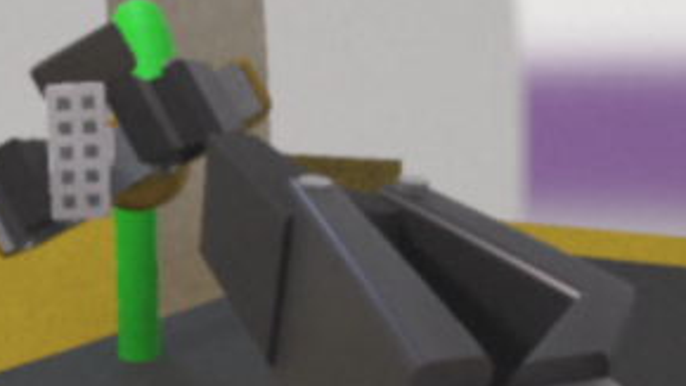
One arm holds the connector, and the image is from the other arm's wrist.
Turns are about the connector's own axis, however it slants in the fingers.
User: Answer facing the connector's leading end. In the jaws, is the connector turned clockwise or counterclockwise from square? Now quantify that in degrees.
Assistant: 26.4° clockwise

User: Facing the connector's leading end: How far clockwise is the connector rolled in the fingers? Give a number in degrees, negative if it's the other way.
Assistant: 26.4

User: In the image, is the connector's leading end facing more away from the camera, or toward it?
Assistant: toward
